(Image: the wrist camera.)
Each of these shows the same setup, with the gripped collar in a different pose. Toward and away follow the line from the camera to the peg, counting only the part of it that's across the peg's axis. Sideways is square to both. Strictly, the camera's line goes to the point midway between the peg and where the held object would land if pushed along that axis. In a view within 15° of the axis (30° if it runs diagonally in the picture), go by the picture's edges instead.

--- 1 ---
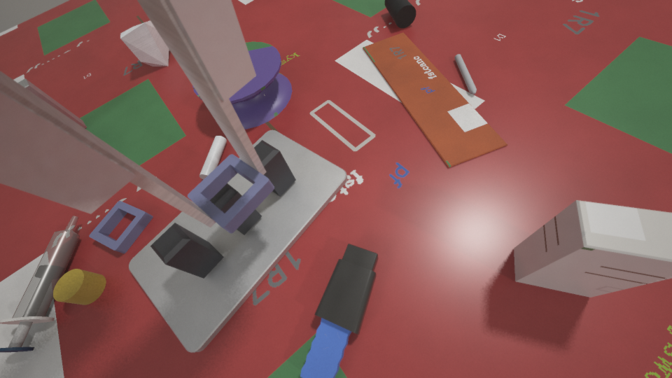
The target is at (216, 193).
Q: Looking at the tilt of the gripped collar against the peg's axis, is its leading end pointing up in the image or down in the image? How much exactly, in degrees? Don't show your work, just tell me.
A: 0 degrees
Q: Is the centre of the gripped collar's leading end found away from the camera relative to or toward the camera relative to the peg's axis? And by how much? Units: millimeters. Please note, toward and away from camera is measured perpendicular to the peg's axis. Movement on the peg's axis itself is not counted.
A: toward, 14.1 mm
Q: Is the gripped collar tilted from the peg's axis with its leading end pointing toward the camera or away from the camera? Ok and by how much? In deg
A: 0 degrees
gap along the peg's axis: 5.0 mm

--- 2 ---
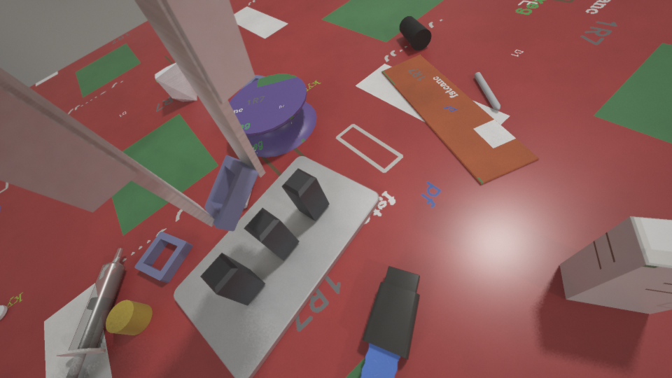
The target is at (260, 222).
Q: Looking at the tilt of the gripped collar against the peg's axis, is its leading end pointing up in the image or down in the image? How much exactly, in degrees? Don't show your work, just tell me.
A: up, 27 degrees
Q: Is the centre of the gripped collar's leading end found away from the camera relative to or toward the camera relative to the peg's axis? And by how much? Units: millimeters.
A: away, 4.3 mm
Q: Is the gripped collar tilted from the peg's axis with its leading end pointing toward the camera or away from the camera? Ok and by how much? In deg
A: toward, 21 degrees
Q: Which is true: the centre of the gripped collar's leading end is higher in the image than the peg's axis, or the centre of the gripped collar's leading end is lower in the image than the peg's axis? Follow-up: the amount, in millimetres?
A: higher, 2.7 mm
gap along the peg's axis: 23.4 mm

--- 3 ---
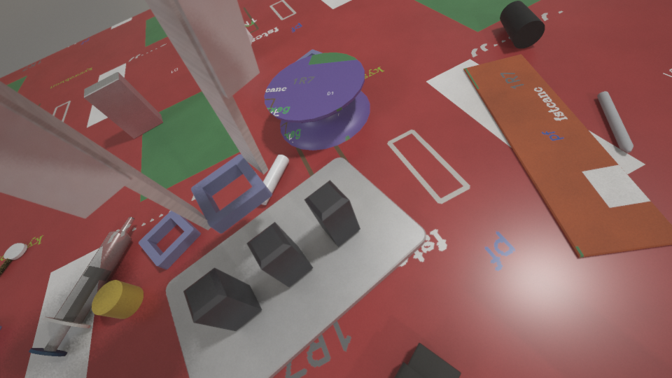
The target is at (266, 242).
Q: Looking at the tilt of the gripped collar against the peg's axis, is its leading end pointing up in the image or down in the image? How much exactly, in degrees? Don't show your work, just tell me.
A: 0 degrees
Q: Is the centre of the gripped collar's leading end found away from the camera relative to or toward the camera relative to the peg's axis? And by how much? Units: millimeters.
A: away, 32.1 mm
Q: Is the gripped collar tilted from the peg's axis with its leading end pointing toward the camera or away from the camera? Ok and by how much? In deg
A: 0 degrees
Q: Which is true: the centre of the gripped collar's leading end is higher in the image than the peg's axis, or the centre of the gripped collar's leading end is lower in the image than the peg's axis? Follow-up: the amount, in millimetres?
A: higher, 6.0 mm
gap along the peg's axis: 1.6 mm

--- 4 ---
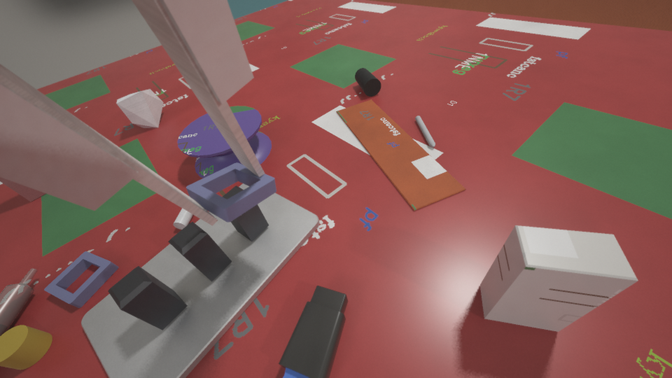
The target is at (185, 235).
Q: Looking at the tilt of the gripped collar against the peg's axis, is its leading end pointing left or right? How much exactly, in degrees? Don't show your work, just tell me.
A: left, 14 degrees
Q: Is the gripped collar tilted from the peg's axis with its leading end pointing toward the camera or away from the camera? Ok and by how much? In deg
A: toward, 4 degrees
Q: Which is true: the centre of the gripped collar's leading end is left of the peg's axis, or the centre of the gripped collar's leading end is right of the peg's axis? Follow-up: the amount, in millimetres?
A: right, 29.7 mm
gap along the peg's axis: 18.4 mm

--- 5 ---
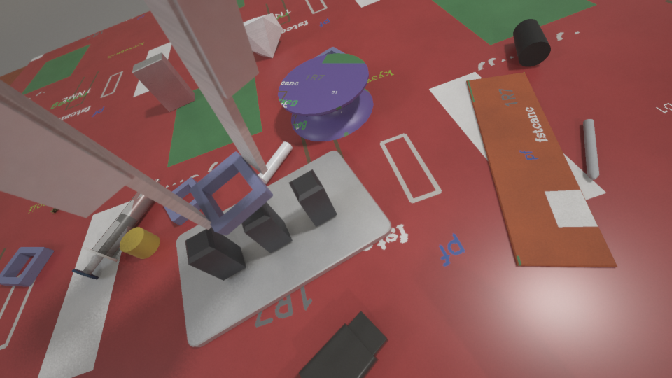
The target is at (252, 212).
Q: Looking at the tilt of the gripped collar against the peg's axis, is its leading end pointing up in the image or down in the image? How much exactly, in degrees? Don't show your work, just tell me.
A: up, 8 degrees
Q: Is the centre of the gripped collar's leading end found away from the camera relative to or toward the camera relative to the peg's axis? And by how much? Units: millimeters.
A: away, 2.6 mm
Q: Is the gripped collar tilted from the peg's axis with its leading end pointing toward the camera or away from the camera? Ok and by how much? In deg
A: away, 9 degrees
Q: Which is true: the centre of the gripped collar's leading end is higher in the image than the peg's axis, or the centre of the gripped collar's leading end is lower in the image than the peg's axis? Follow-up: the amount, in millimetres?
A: higher, 0.6 mm
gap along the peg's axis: 14.7 mm
